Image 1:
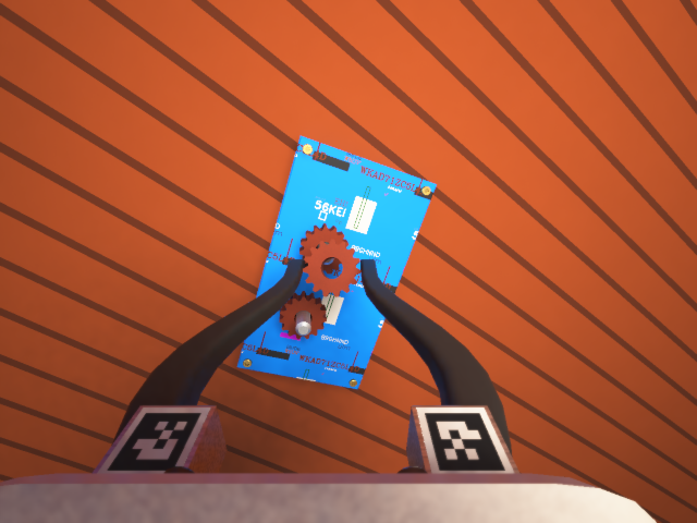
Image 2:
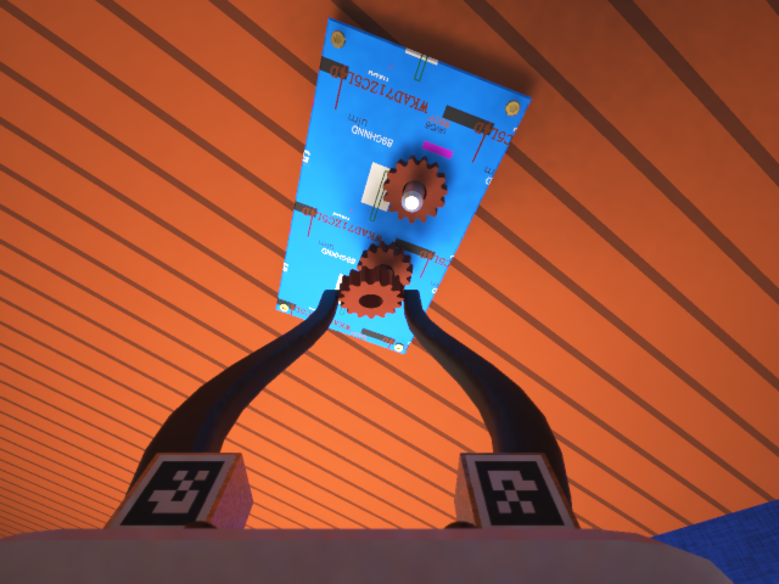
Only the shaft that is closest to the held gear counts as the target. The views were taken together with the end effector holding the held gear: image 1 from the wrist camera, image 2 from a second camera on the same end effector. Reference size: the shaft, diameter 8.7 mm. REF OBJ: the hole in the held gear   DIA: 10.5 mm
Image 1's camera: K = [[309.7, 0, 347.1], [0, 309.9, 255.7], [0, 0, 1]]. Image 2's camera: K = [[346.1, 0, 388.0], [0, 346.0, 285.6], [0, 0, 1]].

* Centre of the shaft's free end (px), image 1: (326, 257)
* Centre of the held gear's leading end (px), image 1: (333, 268)
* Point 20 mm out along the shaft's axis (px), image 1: (329, 270)
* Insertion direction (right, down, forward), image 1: [-0.14, -0.28, 0.95]
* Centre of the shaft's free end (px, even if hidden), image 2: (379, 287)
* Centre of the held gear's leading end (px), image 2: (371, 286)
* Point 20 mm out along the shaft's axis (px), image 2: (371, 313)
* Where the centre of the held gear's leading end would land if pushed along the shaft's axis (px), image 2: (373, 279)
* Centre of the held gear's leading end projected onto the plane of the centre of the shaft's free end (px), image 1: (332, 265)
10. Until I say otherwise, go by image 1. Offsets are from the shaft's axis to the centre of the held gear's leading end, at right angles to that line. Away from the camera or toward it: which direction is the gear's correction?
Toward the camera.
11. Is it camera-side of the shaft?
No.
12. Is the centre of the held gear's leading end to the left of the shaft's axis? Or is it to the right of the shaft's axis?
Right
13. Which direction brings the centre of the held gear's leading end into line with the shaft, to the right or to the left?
Left
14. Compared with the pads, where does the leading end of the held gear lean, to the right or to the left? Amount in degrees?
1° right
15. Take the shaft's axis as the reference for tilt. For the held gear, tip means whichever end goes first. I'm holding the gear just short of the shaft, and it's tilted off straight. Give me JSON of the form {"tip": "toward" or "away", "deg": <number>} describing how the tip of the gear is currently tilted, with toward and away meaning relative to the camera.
{"tip": "away", "deg": 22}
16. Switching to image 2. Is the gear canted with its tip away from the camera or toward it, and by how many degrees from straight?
Tip toward the camera, 18°
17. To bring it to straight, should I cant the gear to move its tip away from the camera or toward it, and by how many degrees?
Tip away from the camera, 18°
